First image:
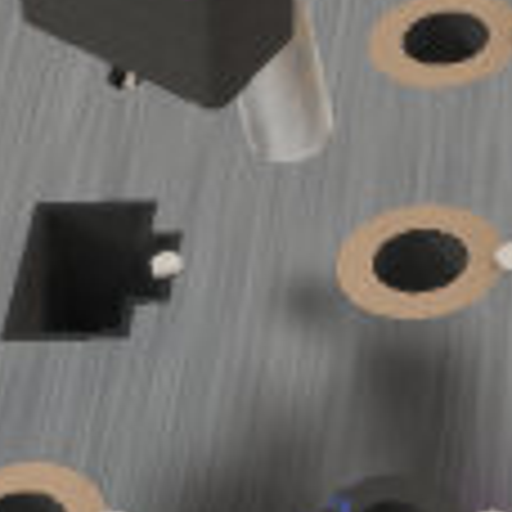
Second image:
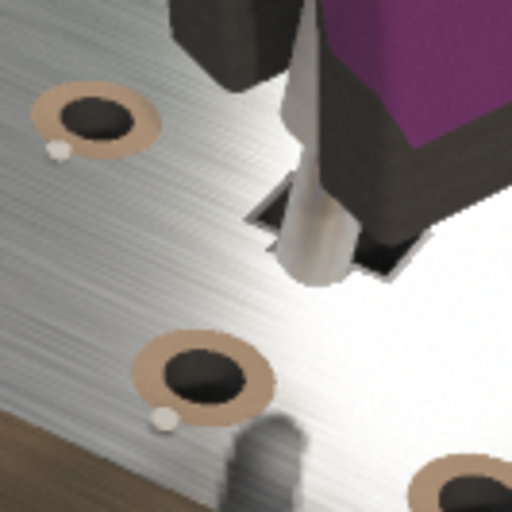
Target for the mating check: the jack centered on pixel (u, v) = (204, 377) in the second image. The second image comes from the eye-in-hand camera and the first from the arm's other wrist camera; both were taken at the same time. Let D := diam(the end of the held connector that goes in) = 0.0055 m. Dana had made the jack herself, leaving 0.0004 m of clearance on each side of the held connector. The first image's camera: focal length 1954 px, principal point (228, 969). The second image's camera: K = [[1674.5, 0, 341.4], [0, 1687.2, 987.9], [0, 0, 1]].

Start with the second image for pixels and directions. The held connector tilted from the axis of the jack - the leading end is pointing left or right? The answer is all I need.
Left

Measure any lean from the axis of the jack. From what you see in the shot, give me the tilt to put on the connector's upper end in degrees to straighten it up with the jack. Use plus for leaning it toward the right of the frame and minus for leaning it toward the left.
-7°

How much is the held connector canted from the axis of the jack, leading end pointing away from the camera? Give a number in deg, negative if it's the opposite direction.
-5

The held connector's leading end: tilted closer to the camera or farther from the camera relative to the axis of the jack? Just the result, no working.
Closer

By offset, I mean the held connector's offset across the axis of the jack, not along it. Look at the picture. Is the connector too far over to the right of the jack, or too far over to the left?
right

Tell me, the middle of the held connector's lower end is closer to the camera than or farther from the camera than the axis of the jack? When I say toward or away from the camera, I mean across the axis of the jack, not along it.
Farther

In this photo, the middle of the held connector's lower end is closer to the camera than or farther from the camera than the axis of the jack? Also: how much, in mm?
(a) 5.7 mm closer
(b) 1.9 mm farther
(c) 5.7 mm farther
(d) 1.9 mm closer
c

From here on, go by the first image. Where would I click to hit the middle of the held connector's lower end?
(294, 145)

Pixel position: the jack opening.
(420, 260)

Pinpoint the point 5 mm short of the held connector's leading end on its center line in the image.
(276, 71)

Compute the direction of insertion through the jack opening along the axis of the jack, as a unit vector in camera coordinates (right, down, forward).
[0.13, 0.51, 0.85]

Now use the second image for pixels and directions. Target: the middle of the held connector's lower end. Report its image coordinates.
(308, 272)

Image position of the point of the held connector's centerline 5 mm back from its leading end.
(325, 210)

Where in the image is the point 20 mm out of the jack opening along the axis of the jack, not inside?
(223, 123)

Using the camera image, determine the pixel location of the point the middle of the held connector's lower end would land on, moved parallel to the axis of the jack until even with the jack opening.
(299, 341)

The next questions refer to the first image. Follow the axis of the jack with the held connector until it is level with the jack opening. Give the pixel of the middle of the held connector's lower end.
(303, 223)

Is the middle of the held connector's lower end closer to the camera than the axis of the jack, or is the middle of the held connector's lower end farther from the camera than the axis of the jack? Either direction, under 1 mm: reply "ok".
Farther

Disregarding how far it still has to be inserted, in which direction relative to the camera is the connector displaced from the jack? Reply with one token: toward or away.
away

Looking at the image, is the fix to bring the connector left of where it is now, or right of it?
The fix is to bring it right.
